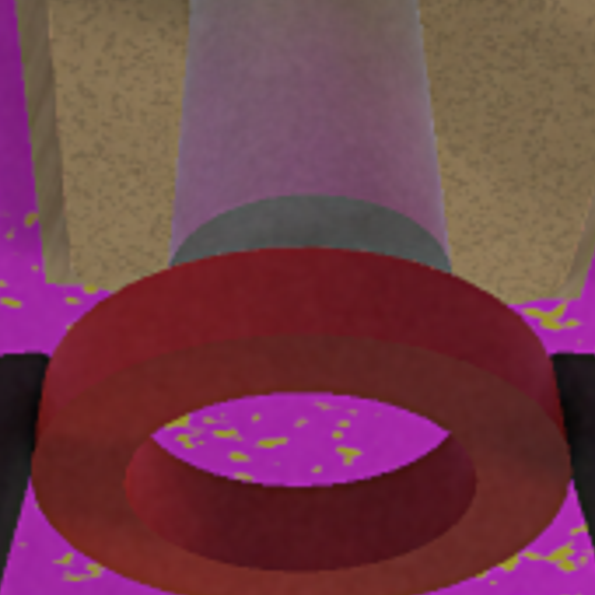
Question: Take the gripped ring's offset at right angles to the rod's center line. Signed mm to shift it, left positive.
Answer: -1 mm

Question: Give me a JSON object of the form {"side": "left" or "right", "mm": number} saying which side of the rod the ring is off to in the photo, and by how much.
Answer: {"side": "left", "mm": 1}

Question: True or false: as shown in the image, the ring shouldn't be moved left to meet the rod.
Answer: True
